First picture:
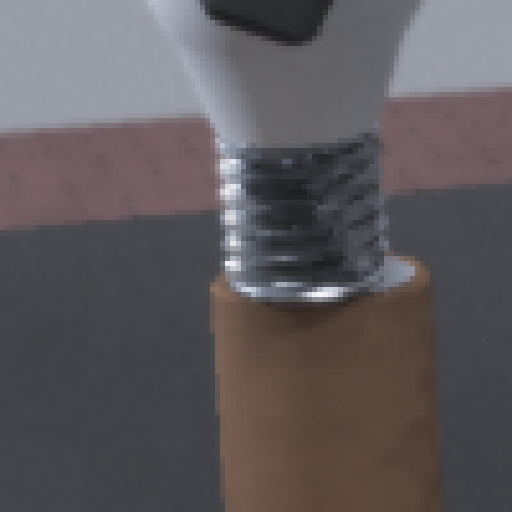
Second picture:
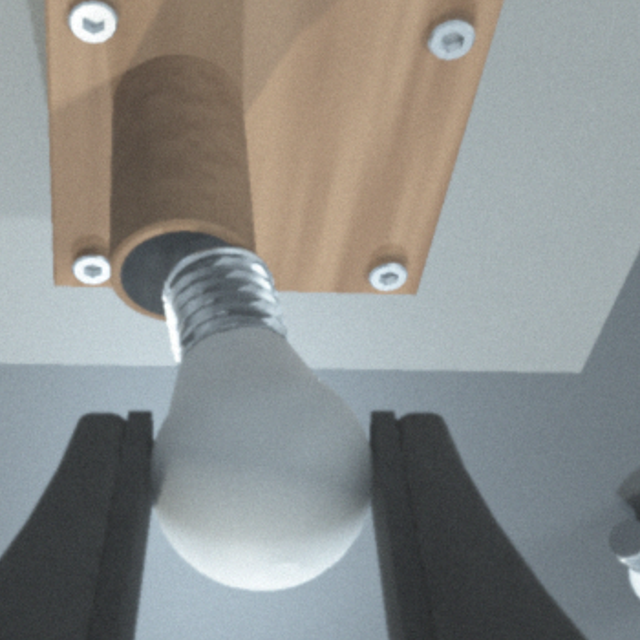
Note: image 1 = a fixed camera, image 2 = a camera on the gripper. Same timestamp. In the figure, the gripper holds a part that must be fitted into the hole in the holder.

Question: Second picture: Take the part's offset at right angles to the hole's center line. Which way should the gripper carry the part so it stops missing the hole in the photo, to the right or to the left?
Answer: It should carry it to the left.
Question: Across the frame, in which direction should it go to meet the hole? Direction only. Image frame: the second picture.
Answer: left
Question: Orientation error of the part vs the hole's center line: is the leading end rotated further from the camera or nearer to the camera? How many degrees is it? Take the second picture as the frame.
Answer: 0 deg
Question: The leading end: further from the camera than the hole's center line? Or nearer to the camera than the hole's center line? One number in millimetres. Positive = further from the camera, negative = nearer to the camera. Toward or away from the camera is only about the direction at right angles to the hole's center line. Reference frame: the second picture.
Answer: 0
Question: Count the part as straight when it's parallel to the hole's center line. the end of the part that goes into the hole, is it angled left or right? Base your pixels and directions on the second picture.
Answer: left
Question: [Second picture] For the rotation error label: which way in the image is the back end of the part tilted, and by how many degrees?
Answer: Right, 7°
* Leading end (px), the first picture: [308, 277]
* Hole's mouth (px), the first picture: [320, 276]
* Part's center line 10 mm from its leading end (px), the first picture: [299, 146]
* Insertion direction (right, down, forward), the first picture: [0.04, 0.98, 0.21]
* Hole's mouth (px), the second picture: [183, 276]
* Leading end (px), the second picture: [217, 283]
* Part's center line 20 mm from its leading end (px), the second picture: [251, 431]
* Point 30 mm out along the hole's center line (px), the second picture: [191, 515]
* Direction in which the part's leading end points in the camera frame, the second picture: [-0.19, -0.74, 0.64]
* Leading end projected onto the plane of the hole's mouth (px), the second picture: [216, 277]
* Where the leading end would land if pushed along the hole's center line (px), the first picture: [309, 288]
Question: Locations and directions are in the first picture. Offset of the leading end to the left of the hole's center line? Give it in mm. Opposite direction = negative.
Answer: 1
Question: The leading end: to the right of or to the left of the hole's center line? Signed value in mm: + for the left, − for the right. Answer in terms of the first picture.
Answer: 1
